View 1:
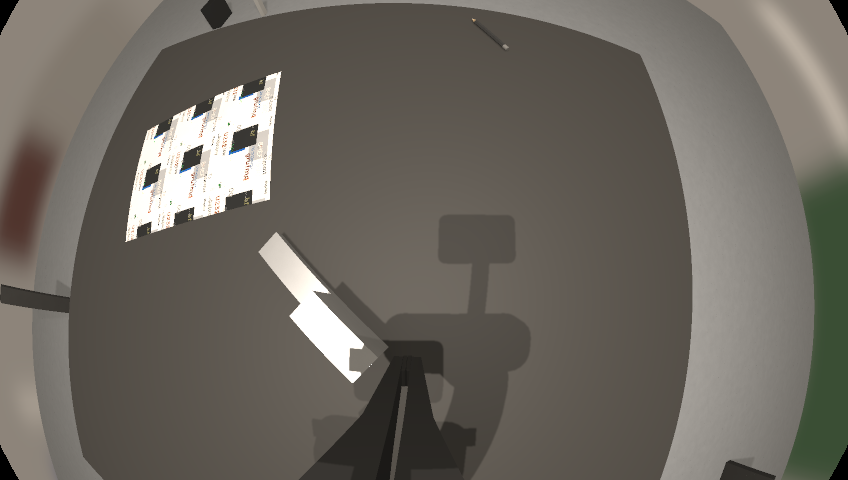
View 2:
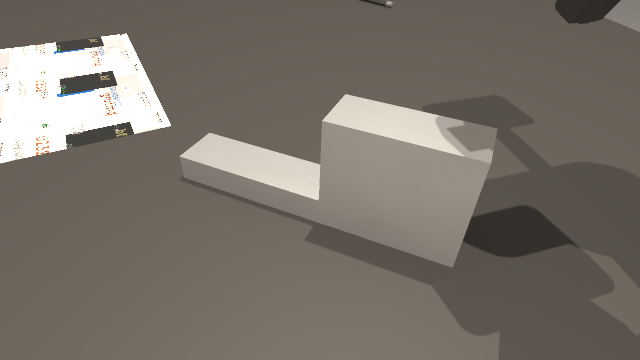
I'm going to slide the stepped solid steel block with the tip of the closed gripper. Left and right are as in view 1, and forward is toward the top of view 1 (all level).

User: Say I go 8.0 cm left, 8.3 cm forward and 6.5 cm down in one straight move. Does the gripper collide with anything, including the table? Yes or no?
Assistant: No
